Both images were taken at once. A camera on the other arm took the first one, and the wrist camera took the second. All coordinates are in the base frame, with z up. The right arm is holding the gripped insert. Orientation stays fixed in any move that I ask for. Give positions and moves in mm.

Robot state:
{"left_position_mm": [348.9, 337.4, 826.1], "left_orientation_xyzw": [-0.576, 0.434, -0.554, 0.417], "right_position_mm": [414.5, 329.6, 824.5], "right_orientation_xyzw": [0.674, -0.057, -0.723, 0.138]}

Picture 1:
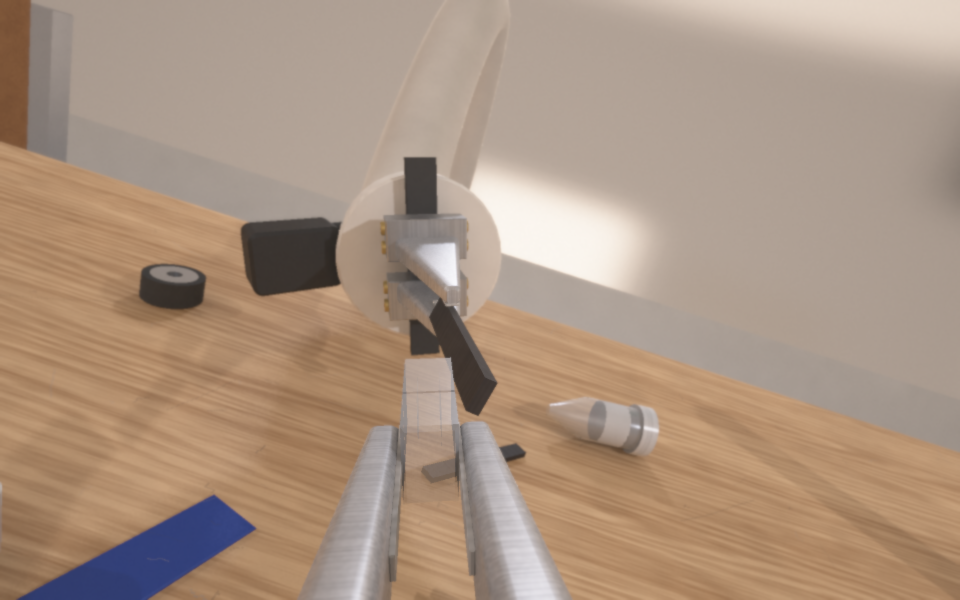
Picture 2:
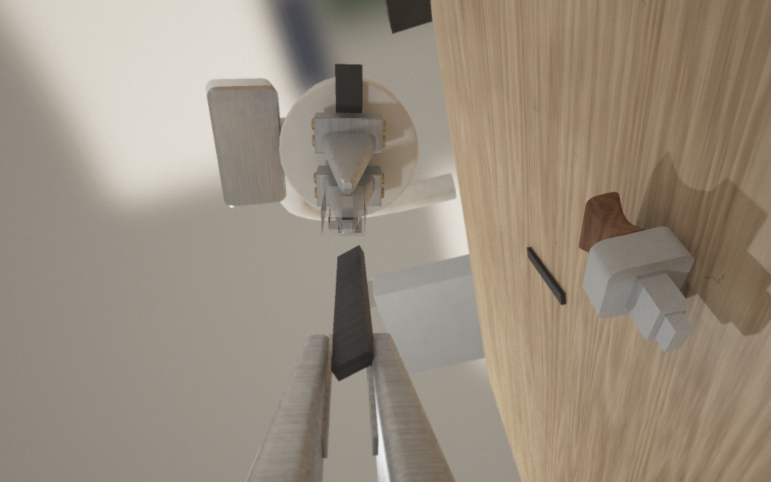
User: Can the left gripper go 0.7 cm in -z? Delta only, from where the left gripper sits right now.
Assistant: [0.0, 0.0, -7.0]
